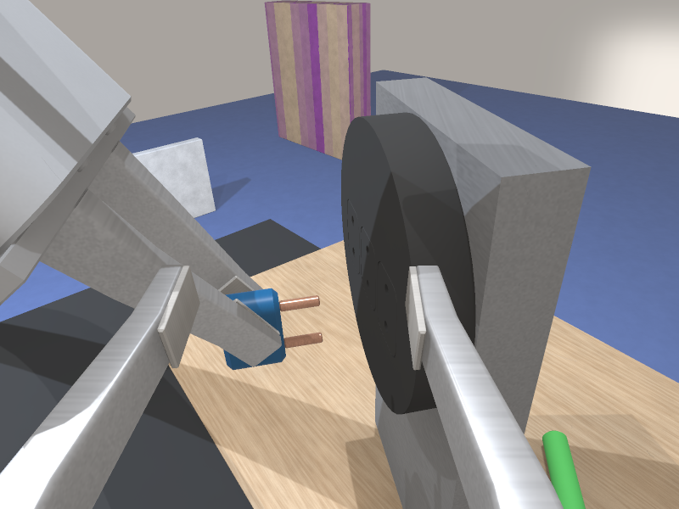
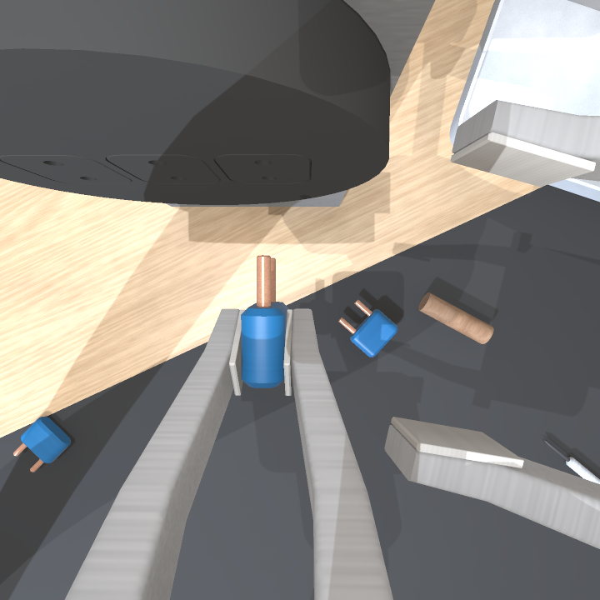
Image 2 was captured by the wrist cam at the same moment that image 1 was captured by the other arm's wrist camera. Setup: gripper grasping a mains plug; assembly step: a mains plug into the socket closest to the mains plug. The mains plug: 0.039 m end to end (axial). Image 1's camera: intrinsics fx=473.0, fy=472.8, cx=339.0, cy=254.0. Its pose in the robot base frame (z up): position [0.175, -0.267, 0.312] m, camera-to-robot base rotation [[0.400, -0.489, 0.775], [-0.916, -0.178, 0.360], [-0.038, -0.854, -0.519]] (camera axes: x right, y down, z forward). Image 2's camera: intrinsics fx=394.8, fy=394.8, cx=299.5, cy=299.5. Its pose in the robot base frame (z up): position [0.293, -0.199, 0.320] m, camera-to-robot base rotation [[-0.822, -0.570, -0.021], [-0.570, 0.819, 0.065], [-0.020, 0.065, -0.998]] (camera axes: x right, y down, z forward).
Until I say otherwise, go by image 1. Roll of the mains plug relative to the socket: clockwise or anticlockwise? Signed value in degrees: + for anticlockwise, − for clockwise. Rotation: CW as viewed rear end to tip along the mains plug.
0

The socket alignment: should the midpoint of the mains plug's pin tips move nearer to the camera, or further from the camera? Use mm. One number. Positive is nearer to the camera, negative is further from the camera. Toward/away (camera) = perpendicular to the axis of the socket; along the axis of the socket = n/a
0.0

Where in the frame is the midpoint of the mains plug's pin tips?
(320, 319)

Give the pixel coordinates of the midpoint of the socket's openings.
(386, 309)

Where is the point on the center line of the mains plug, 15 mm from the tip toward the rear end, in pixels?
(283, 324)

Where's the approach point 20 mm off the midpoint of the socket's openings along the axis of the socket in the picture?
(339, 316)

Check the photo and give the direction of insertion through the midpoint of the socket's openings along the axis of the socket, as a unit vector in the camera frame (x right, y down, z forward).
[0.98, -0.13, 0.14]

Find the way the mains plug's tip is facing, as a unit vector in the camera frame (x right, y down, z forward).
[0.98, -0.13, 0.14]

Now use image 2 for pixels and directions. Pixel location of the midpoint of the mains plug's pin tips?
(266, 256)

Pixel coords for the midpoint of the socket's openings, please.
(266, 170)

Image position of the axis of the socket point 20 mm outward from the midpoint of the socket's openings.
(266, 233)

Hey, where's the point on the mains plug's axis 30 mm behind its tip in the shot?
(267, 347)

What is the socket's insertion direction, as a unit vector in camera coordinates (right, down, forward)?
[0.00, -1.00, -0.07]

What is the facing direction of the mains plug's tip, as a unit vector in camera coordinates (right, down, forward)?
[0.00, -1.00, -0.07]

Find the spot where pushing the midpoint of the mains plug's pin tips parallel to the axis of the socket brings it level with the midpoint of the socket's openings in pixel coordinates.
(266, 171)

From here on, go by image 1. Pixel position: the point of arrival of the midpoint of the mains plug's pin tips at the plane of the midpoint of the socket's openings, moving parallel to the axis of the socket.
(386, 309)
